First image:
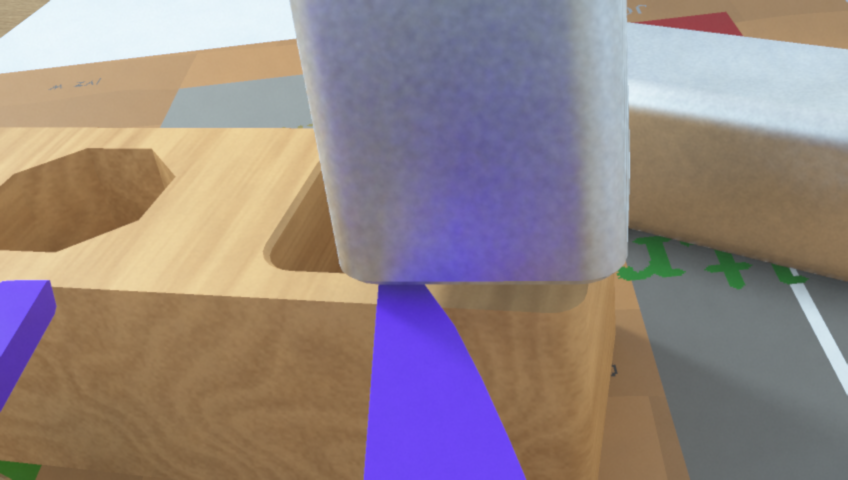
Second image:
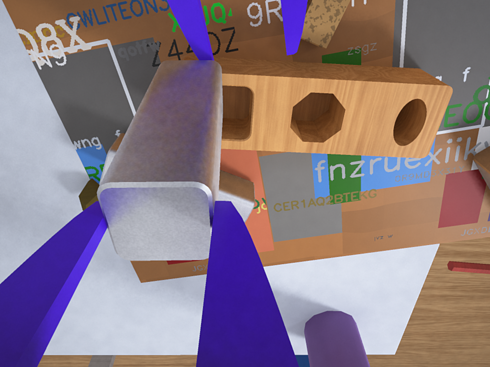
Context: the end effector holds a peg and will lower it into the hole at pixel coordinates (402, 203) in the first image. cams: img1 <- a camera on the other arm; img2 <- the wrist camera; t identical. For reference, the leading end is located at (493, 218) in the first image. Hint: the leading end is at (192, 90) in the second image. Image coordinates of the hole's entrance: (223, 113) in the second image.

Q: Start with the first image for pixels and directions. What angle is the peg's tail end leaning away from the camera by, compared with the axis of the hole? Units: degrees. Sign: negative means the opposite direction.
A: 5.2

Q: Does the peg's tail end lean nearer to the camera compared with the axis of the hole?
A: no

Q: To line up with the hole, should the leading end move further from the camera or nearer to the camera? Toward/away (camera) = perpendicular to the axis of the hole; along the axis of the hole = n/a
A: further

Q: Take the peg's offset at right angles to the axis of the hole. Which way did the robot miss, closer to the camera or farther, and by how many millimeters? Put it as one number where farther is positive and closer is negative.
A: -22.0 mm

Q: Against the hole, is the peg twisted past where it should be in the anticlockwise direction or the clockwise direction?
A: anticlockwise

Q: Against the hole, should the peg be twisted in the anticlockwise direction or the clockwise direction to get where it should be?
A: clockwise

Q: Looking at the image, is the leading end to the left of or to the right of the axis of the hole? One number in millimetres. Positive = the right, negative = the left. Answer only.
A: 12.9

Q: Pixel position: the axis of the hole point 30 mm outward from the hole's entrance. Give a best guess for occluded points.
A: (374, 26)

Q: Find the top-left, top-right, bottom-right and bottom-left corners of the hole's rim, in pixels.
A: (332, 147), (531, 148), (494, 276), (257, 265)

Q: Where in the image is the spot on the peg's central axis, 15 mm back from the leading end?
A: (483, 114)

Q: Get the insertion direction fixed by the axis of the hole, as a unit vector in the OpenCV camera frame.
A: [0.12, 0.82, 0.56]

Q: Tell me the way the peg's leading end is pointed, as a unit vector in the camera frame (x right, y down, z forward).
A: [0.12, 0.87, 0.48]

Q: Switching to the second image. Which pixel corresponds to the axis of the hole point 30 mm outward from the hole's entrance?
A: (221, 132)

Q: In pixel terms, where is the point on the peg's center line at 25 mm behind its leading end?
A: (188, 108)

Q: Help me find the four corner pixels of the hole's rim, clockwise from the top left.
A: (195, 84), (253, 87), (249, 140), (196, 138)

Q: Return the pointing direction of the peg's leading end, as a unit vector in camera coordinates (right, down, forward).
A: [-0.02, -0.61, 0.79]

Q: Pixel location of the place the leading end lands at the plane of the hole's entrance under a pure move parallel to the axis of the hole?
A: (194, 85)

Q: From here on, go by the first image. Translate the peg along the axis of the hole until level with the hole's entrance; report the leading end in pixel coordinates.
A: (499, 273)

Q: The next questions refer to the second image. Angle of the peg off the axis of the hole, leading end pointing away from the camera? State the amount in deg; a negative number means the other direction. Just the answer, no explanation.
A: -4.7
